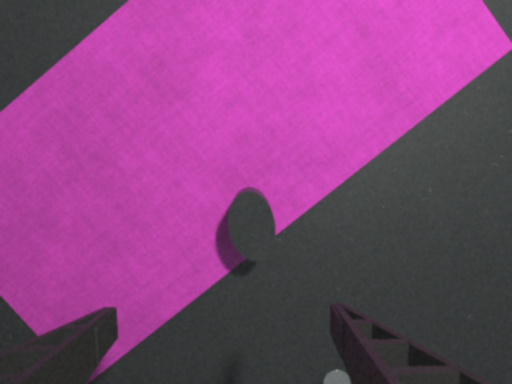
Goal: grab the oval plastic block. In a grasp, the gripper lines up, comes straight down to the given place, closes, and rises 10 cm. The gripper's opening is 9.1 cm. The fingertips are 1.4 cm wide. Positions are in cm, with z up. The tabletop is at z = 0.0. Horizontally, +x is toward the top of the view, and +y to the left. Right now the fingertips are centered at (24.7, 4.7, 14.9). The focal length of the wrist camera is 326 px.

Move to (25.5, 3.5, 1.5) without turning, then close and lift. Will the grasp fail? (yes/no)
no

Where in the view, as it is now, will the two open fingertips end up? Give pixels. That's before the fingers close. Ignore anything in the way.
(198, 233) and (307, 231)

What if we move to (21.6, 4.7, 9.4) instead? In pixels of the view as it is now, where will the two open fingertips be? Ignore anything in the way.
(158, 325) and (307, 323)

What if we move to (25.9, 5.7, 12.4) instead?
(116, 274) and (298, 271)

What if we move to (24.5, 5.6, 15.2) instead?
(93, 331) and (308, 327)

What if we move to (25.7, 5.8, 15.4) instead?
(84, 306) and (306, 302)

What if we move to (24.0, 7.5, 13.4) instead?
(72, 322) and (263, 318)

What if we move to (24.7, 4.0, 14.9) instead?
(132, 322) and (344, 318)
